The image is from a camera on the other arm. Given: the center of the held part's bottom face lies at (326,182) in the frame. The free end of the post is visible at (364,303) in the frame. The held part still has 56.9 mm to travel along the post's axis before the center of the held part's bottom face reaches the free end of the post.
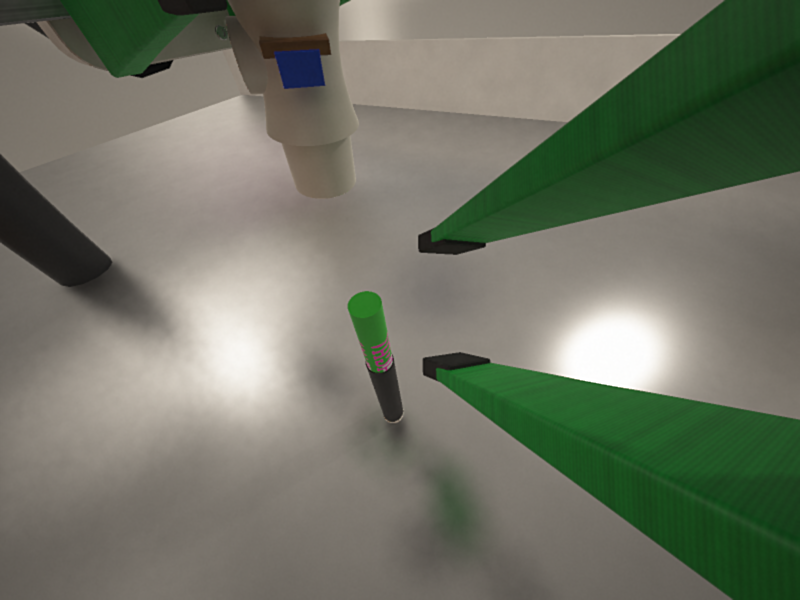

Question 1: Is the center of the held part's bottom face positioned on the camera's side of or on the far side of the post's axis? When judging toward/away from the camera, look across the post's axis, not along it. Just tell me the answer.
far side

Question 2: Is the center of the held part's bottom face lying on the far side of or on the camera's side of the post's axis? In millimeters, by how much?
far side, 15.4 mm

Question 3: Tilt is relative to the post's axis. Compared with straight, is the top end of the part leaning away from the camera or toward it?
Toward

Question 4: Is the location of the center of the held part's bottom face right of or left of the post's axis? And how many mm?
left, 2.1 mm

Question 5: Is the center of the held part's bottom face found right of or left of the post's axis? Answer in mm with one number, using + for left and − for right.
2.1
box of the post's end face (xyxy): [347, 291, 381, 317]
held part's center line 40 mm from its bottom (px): (295,40)
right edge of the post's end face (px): (381,299)
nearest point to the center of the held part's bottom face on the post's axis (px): (337,200)
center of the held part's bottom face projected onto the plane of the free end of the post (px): (355,284)
